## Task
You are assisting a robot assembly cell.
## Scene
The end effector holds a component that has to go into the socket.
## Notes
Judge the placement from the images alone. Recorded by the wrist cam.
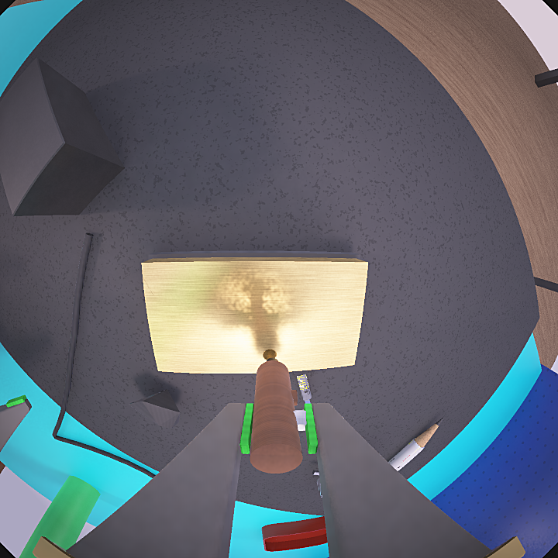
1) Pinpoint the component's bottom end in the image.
(272, 362)
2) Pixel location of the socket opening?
(269, 355)
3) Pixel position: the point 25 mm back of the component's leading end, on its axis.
(273, 393)
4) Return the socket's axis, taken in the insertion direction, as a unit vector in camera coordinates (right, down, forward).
[-0.13, -0.22, 0.97]
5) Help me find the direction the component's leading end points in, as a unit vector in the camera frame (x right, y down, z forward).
[-0.04, -0.14, 0.99]
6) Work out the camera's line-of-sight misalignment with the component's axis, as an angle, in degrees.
28
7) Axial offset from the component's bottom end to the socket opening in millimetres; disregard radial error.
5.2 mm
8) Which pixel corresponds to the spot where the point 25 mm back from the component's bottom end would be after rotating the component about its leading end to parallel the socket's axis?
(279, 396)
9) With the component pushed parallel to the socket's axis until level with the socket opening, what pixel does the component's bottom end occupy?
(271, 357)
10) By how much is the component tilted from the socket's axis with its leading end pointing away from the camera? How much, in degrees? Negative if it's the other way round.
5
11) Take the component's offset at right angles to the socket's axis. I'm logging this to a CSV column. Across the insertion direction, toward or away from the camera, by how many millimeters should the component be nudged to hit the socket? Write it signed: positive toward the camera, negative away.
1.2
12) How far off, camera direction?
1.2 mm too far from the camera.
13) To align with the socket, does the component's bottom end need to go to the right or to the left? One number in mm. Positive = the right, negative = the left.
-0.5
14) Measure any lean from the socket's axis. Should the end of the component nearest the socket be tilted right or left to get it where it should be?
left
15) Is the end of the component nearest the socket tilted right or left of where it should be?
right
